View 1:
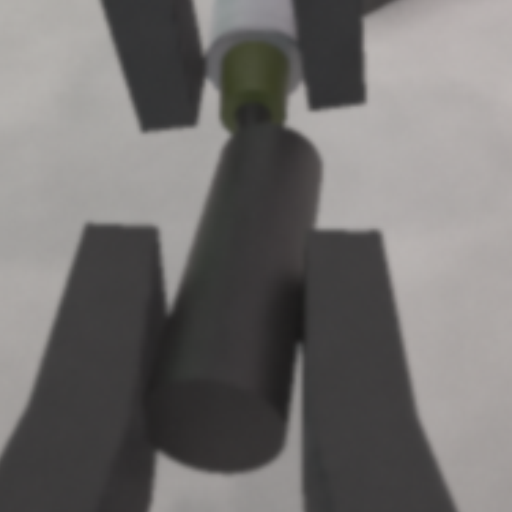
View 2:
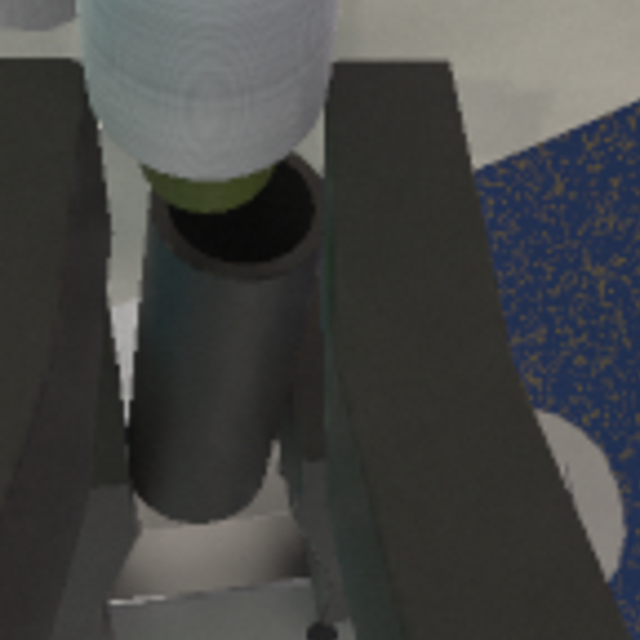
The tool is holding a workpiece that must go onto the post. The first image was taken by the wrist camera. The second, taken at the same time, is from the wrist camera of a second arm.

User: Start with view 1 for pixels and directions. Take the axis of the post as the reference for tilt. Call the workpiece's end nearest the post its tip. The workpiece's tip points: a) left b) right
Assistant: b
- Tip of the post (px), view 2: (206, 193)
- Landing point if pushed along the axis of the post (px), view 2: (242, 187)
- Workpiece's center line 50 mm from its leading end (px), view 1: (218, 401)
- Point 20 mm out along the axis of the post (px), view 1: (246, 244)
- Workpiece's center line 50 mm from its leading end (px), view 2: (198, 445)
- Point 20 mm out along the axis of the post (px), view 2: (206, 276)
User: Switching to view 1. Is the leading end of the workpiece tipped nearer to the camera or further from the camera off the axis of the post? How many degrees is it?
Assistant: Further, 10 deg
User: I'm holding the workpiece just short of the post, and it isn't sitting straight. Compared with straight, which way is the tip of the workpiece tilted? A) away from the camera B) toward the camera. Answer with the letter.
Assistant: A
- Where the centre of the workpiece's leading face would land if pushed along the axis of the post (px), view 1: (271, 152)
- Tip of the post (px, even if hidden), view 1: (251, 151)
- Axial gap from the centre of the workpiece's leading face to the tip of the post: 3.4 mm
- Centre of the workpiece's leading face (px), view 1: (270, 167)
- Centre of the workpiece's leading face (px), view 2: (241, 203)
